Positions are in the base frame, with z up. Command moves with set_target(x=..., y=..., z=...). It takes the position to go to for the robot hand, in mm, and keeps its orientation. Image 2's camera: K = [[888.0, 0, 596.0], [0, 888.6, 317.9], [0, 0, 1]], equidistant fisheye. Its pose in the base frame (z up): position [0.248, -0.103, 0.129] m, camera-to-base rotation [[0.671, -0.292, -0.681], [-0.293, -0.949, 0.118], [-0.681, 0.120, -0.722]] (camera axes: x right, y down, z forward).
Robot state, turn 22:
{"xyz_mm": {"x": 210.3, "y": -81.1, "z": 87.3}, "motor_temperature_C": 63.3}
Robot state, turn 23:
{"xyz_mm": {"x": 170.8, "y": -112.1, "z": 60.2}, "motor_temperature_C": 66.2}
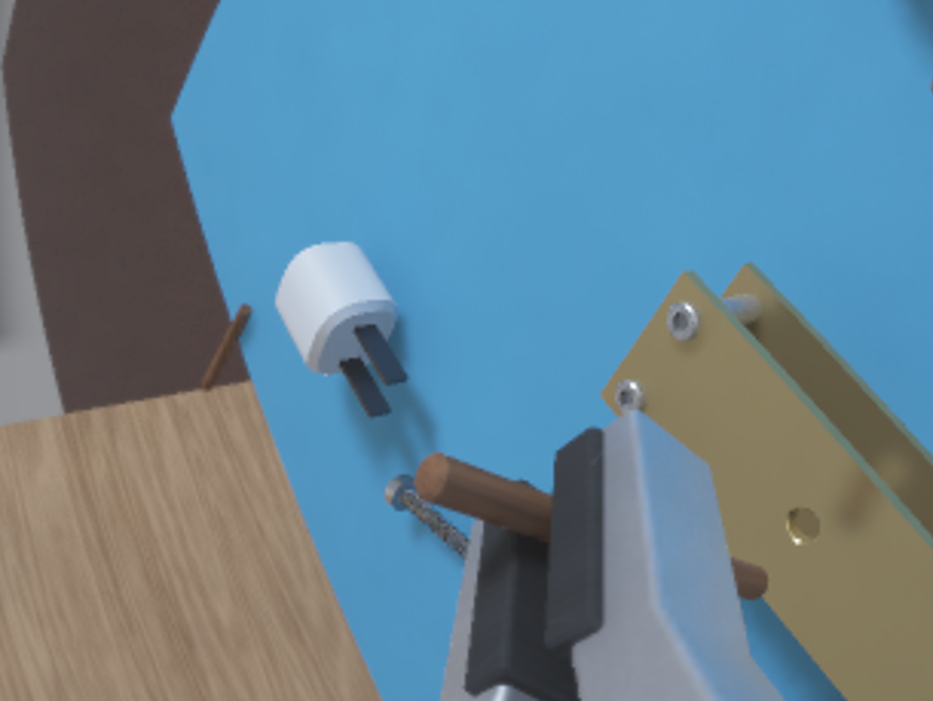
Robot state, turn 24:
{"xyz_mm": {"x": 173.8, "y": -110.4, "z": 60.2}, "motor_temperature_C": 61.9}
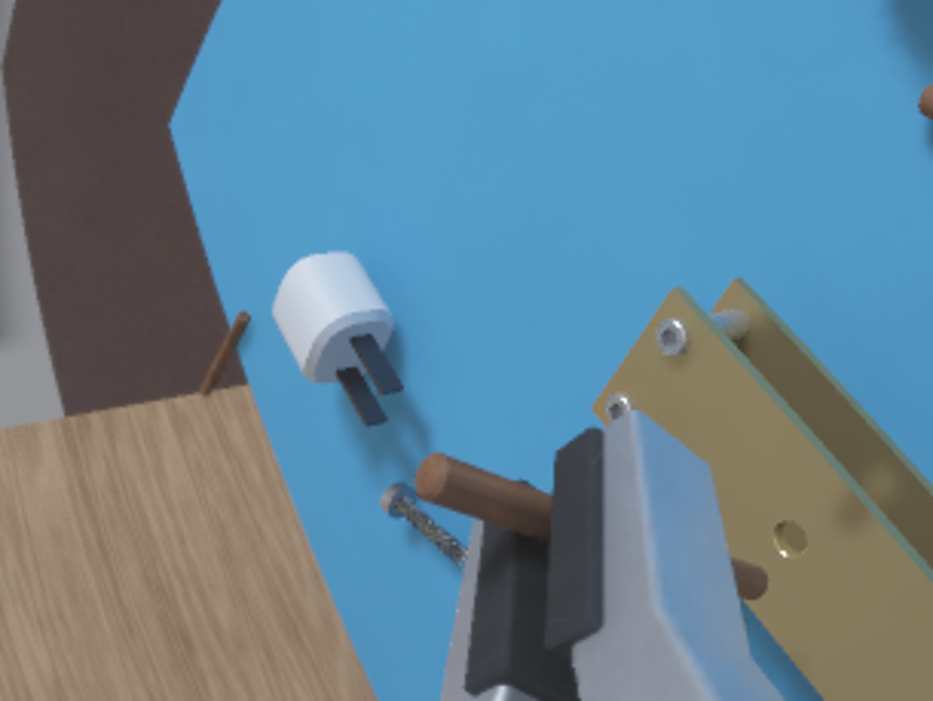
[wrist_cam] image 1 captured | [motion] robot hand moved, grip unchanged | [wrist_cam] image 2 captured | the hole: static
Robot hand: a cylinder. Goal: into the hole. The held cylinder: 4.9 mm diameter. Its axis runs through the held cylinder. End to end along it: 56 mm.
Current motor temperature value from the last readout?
61.9 C
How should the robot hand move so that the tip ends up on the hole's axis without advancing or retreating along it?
set_target(x=171.6, y=-108.1, z=60.2)
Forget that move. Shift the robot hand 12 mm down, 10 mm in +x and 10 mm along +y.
set_target(x=183.8, y=-100.4, z=48.2)
